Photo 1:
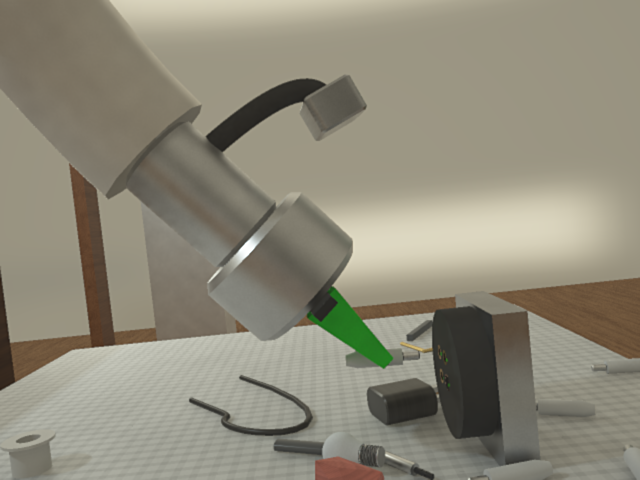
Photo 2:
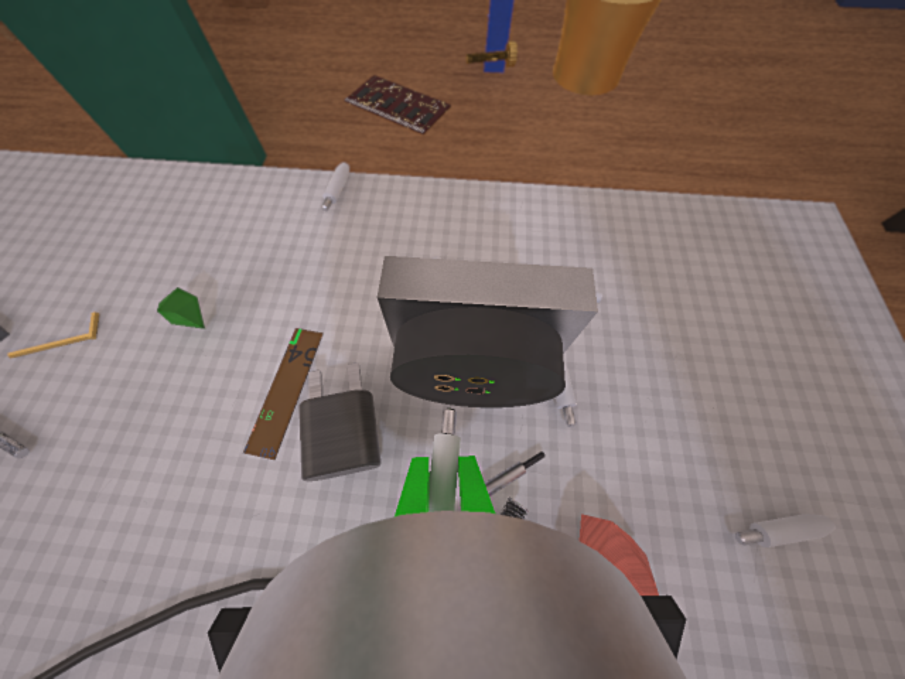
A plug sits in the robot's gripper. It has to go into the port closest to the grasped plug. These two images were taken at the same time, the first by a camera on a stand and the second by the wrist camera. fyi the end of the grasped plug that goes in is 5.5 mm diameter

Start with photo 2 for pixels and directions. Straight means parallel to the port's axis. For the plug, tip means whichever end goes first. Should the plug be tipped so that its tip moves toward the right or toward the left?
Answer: Its tip should move toward the left.
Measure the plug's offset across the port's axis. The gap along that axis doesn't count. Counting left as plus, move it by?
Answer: 3.6 mm
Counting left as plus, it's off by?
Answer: -3.6 mm
